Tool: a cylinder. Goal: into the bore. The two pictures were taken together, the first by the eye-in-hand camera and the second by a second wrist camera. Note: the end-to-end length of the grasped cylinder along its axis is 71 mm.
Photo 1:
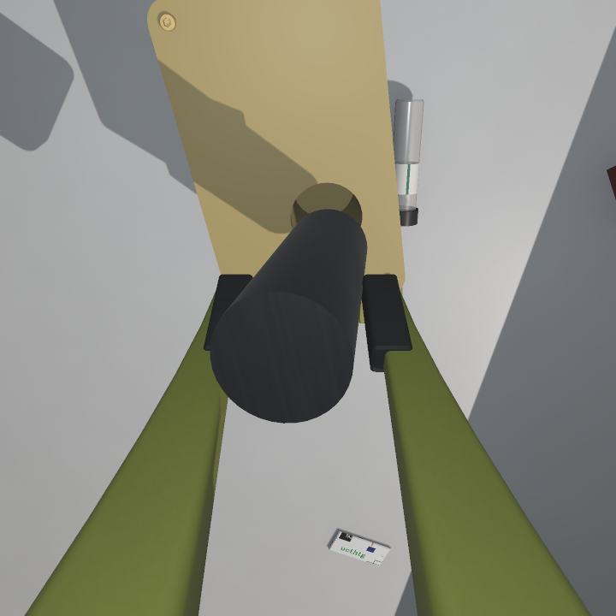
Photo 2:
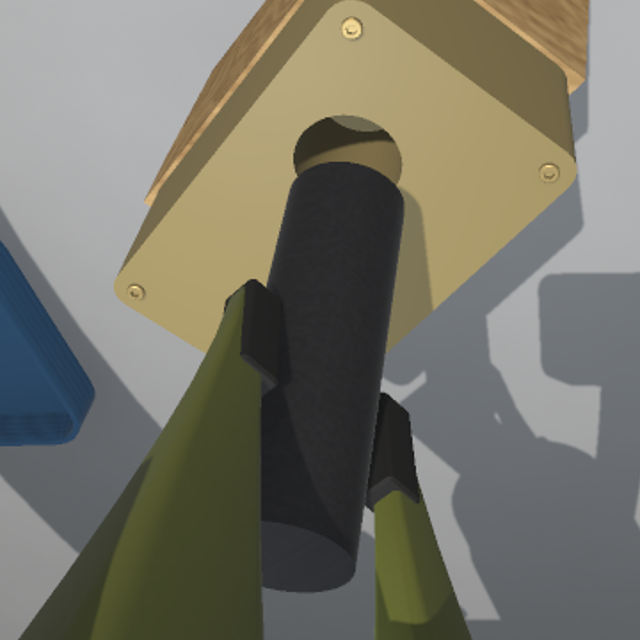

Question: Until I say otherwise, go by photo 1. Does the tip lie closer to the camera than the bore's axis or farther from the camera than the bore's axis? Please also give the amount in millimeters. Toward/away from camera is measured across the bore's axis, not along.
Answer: Farther, 2.6 mm
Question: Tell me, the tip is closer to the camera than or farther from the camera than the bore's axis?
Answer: Farther
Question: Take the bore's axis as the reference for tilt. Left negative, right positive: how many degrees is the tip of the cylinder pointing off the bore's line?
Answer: 7.0°
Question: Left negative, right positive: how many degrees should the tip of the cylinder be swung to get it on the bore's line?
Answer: -7.0°
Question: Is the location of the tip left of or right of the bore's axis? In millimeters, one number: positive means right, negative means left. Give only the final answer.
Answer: -0.3
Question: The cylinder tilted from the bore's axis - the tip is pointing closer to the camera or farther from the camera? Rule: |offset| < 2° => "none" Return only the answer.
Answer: Farther
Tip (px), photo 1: (328, 248)
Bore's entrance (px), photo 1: (326, 218)
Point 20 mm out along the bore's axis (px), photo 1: (328, 243)
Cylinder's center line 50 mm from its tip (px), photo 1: (301, 311)
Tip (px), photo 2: (346, 204)
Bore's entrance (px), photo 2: (347, 163)
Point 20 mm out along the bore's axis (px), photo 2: (334, 218)
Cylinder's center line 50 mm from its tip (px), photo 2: (303, 431)
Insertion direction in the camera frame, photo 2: [0.14, -0.57, 0.81]
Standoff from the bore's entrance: 17.4 mm
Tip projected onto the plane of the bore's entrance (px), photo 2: (356, 156)
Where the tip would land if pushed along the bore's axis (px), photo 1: (326, 226)
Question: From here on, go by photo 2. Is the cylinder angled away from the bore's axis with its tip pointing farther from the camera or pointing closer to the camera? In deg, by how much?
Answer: Closer, 12.1°
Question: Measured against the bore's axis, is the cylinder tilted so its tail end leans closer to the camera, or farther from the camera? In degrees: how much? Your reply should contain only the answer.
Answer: Farther, 12.1°
